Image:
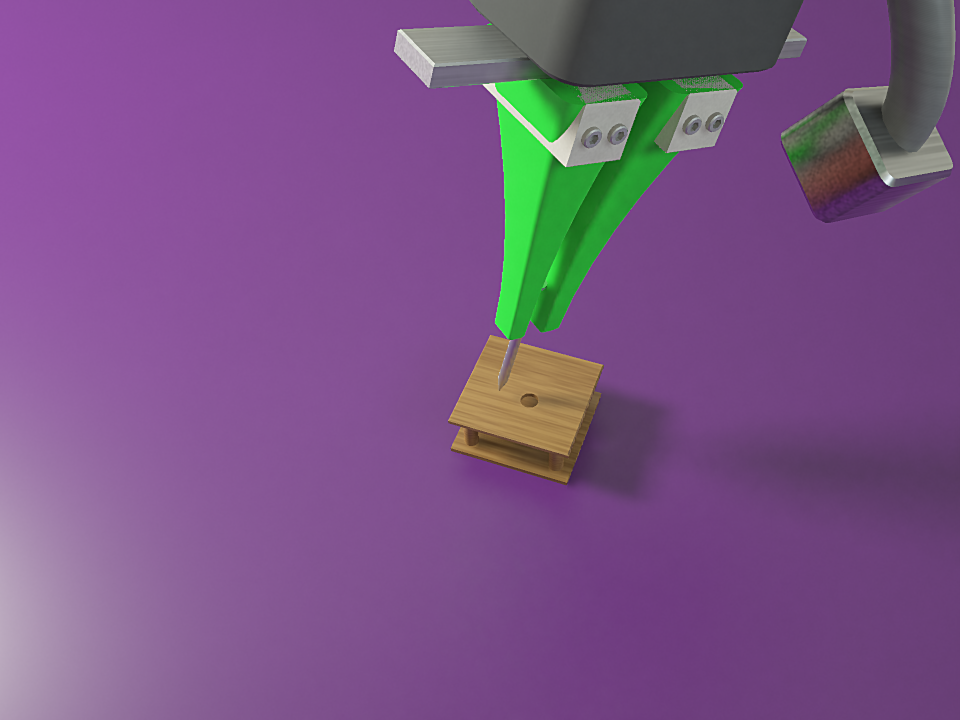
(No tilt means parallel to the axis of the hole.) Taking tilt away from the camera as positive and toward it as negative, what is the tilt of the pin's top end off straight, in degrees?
+9°

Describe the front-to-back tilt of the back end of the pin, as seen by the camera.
Leaning away from the camera

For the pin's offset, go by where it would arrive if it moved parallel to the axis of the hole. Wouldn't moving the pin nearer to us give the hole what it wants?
Yes

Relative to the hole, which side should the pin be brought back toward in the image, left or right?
Right

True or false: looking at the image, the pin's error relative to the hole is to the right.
False

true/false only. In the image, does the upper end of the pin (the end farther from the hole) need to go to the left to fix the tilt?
true

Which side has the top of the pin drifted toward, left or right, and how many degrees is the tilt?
Right, 14°

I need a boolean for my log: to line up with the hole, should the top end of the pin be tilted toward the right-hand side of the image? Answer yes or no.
no
